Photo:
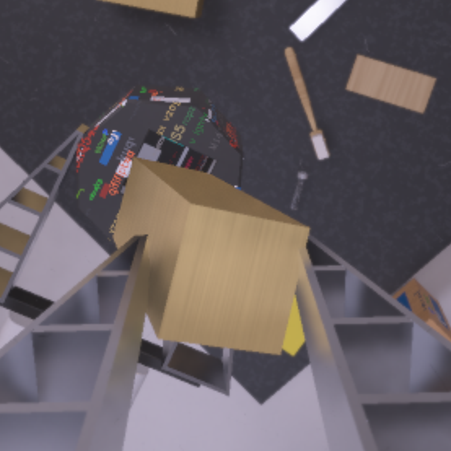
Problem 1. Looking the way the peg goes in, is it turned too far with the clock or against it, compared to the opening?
Against it

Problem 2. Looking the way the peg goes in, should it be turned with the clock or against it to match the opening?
With it

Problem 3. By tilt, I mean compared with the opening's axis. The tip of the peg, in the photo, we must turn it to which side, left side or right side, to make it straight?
right

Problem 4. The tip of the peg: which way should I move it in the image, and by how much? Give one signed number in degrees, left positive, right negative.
-14°

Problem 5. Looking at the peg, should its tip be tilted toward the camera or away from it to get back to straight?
toward

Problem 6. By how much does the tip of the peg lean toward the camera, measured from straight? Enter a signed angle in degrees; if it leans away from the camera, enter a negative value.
-16°

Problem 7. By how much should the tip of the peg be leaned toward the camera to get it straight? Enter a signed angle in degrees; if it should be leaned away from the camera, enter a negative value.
16°

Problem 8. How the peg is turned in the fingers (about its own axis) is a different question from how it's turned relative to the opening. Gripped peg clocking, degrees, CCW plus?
-16°

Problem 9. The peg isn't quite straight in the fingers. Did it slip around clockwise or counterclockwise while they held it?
It slipped around clockwise, 16 degrees.
